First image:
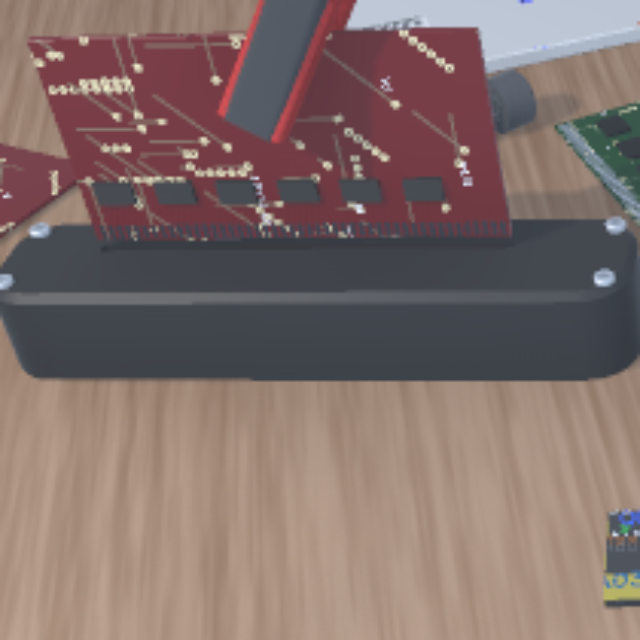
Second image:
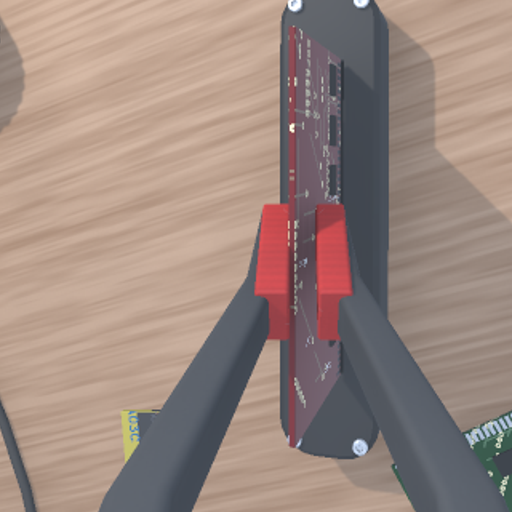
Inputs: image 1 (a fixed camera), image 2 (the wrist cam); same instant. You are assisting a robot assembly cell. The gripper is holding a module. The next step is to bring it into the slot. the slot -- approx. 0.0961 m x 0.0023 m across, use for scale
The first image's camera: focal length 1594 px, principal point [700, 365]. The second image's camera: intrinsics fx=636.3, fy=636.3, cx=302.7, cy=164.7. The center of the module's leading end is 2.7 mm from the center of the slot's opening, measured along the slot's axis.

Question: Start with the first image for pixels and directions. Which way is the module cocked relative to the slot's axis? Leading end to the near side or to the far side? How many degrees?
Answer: 0°

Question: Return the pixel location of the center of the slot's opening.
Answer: [305, 246]

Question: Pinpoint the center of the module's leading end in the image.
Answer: [302, 236]

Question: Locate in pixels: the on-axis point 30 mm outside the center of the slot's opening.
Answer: [275, 129]

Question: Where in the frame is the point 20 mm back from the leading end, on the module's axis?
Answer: [282, 159]

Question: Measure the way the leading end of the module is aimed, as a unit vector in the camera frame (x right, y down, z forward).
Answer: [0.06, 0.78, 0.62]

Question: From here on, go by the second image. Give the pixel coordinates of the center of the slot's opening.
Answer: [339, 217]

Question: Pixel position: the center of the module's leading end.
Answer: [337, 217]

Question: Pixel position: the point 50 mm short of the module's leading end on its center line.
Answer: [291, 238]

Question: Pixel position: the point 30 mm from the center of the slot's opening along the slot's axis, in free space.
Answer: [316, 227]

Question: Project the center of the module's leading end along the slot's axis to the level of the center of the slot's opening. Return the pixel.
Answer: [339, 216]

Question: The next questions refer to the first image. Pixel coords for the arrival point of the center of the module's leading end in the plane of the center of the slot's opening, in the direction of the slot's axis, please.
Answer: [305, 246]
